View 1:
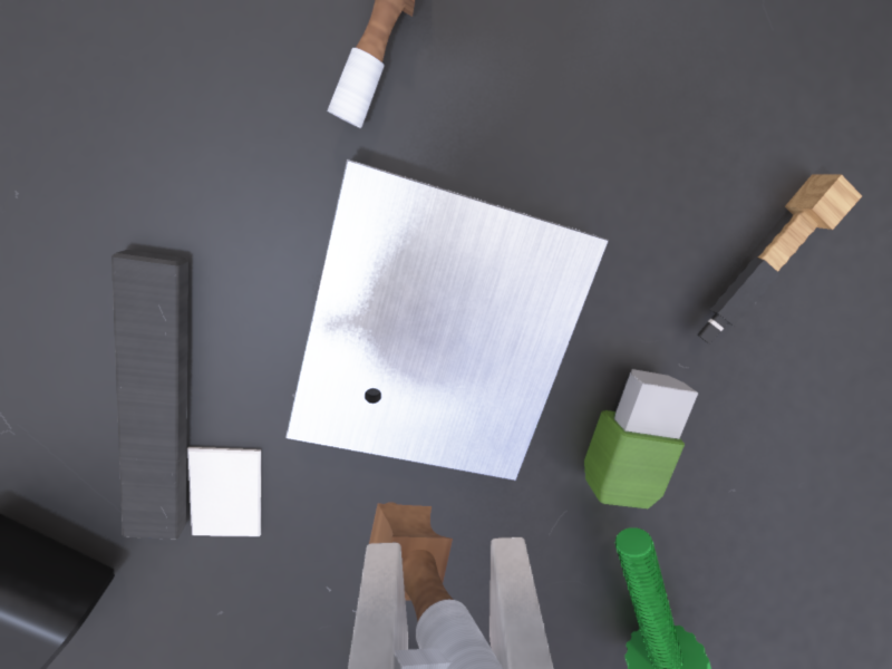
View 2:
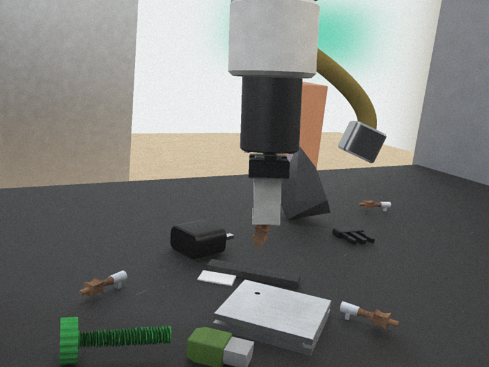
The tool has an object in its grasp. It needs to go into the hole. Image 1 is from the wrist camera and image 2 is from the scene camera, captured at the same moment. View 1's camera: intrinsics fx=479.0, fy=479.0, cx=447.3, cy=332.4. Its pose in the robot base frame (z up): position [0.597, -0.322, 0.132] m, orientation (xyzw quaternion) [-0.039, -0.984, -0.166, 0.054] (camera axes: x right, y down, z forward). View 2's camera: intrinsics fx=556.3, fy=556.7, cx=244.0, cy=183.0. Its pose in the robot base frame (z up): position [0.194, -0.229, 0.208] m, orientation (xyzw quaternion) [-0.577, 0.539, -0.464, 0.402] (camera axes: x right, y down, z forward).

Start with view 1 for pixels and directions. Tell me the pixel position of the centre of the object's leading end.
(389, 511)
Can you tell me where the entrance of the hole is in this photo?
(373, 395)
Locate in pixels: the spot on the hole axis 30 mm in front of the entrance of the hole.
(369, 458)
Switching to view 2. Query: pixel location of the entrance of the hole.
(257, 293)
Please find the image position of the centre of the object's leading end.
(256, 246)
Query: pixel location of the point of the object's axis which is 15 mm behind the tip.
(261, 231)
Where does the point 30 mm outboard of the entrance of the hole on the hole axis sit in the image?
(261, 258)
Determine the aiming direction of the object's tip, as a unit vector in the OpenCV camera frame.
[-0.27, 0.85, 0.46]
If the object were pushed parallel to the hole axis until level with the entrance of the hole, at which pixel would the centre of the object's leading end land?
(250, 294)
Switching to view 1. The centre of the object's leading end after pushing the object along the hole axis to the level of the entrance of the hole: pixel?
(388, 412)
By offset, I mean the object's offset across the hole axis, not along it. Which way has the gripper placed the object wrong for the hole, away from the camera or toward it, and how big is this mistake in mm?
Away from the camera, 5 mm.
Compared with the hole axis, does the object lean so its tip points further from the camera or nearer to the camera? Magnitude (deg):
12° further
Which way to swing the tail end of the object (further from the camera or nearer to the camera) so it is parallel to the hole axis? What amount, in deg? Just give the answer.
12° further
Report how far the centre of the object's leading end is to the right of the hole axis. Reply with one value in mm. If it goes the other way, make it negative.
4
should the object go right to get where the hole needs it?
no
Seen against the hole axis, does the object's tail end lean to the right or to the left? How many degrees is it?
12° right
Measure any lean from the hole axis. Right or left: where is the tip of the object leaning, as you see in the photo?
left
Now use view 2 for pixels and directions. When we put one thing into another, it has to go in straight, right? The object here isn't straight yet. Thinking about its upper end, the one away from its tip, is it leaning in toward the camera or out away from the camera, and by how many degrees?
In toward the camera, 13 degrees.
